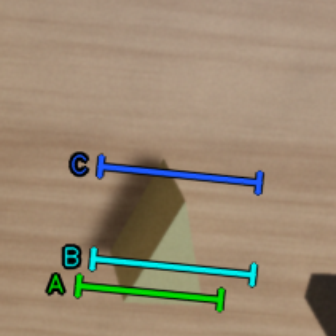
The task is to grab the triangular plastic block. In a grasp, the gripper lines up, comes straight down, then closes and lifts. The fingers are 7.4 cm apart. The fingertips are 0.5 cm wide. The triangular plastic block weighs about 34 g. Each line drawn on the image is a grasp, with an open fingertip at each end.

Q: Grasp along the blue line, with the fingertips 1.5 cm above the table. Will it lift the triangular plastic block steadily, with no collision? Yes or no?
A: Yes
